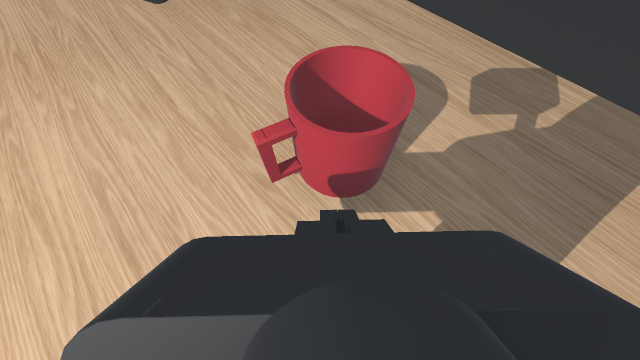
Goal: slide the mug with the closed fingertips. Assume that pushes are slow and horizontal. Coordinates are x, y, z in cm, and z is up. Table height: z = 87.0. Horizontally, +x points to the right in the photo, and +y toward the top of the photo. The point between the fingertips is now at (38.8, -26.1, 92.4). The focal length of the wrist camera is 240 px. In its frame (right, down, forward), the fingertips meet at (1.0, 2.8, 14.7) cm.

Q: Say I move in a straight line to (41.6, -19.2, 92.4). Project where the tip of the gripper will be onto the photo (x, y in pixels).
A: (371, 135)

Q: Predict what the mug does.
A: It slides, and turns counterclockwise by about 25° (seen from above).
